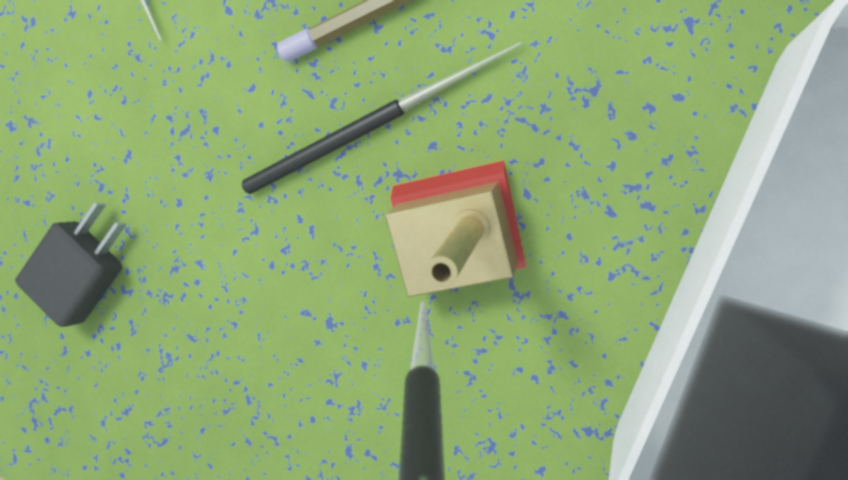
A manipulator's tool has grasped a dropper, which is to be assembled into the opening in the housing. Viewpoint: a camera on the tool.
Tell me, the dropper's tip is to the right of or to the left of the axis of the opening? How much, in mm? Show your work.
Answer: Tip at (422, 303), opening at (441, 272)
Gap along the axis ≈ 32.0 mm
Pushed straight in, it lands at (447, 266)
Its miss has a component of 5.9 px to the right
Scale that way ≈ 3.42 px/mm
Offset = 5.9 / 3.42 = 1.7 mm
Answer: 1.7 mm right
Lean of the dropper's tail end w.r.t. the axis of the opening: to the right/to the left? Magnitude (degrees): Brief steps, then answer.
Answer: Tip at (422, 303)
50 mm back along its center line: (422, 379)
If it were straight, that would be at (365, 389)
The difference has a component of 55.3 px to the right
At about 5.11 px/mm, that's 55.3 / 5.11 = 10.8 mm
Its tail end leans asin(10.8 / 50) = 12° that way, so its tip points to the left
Answer: 12° right
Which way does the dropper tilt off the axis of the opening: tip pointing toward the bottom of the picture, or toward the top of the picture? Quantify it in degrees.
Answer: 3° down
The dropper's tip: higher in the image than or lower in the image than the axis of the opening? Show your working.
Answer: Tip at (422, 303), opening at (441, 272)
Gap along the axis ≈ 32.0 mm
Pushed straight in, it lands at (447, 266)
Its miss has a component of 5.9 px toward the top of the picture
Scale that way ≈ 3.33 px/mm
Offset = 5.9 / 3.33 = 1.8 mm
Answer: higher
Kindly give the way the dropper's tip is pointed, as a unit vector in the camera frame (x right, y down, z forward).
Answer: [0.00, -0.21, 0.98]
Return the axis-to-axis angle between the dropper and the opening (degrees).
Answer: 13
